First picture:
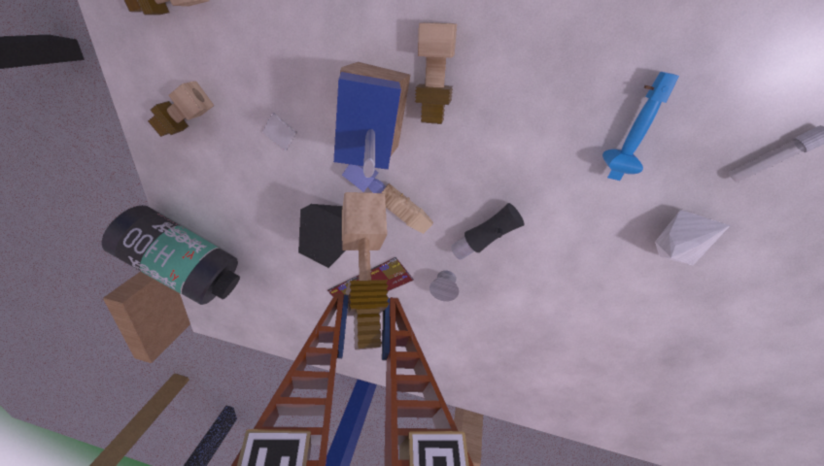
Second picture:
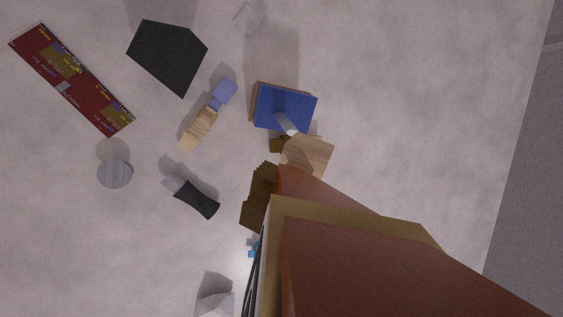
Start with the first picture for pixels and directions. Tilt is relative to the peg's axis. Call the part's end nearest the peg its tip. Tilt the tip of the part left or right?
Right
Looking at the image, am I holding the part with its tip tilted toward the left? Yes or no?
Yes
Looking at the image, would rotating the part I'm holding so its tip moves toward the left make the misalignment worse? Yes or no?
Yes
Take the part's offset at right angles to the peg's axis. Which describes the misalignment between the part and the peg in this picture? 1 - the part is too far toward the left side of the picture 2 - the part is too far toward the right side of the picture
1
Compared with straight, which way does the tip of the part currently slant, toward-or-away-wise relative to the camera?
Toward the camera
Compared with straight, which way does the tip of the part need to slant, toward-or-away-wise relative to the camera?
Away from the camera
